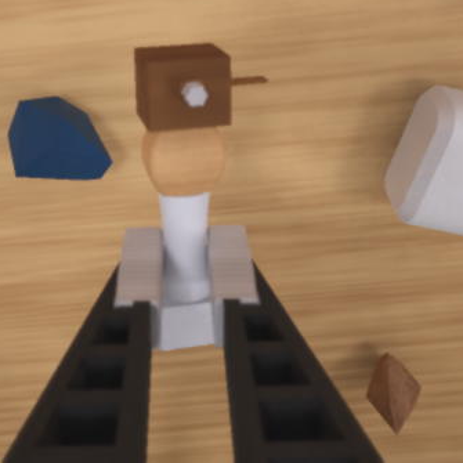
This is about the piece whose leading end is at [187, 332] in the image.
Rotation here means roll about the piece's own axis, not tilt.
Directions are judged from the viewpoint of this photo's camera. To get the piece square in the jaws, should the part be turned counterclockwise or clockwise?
clockwise
